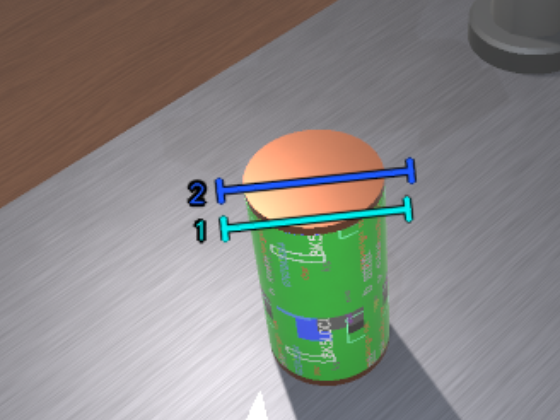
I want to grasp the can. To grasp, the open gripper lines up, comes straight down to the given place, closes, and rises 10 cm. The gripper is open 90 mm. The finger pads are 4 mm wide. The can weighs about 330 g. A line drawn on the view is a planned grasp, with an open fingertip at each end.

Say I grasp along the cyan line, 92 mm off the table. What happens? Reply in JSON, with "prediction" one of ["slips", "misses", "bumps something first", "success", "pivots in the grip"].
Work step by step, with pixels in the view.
Open fingertips: (224, 228) and (407, 209)
Way in: clear.
The fingers overlap it by 30 mm from their tips.
Width at the pads: 65 mm
Once gripped, the pads press on it head-on.
Weight: about 330 g
Center of mass: (322, 263), 2 mm horizontally from the middle of where it's gripped
The pads can hold that.
Answer: {"prediction": "success"}
